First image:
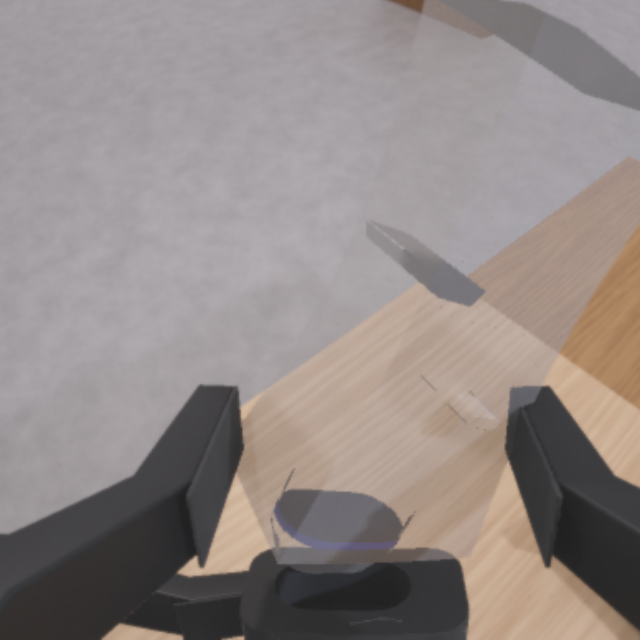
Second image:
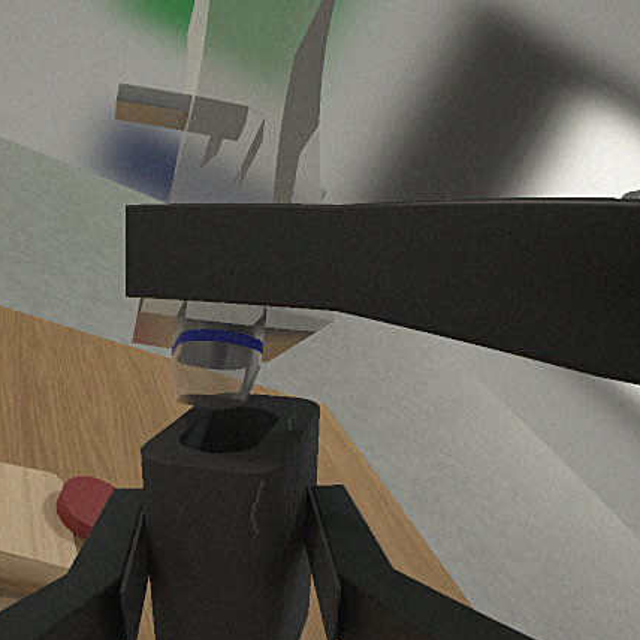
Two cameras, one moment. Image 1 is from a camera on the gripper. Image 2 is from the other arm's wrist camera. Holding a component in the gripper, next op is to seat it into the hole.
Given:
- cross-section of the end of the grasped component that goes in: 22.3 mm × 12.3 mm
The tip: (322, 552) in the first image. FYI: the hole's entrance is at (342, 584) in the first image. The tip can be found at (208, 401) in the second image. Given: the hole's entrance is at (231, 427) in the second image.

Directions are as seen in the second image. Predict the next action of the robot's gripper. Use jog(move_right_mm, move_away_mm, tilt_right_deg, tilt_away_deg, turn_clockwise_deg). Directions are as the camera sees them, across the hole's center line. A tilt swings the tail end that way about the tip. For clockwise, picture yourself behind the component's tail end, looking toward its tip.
jog(3.4, 2.2, -7, -23, 28)
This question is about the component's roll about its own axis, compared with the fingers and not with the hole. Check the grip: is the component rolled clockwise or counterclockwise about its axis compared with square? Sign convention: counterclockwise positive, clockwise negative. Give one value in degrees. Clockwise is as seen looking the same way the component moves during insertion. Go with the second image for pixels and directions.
28.5
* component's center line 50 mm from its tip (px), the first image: (462, 286)
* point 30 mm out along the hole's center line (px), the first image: (337, 430)
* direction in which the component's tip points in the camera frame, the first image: [-0.42, 0.89, 0.17]
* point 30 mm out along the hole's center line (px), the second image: (230, 234)
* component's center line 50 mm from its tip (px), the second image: (243, 121)
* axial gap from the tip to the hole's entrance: 4.9 mm
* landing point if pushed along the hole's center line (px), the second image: (209, 432)
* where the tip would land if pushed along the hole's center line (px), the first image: (323, 574)
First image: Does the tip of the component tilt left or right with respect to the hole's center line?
left
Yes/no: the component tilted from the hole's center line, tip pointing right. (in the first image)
no
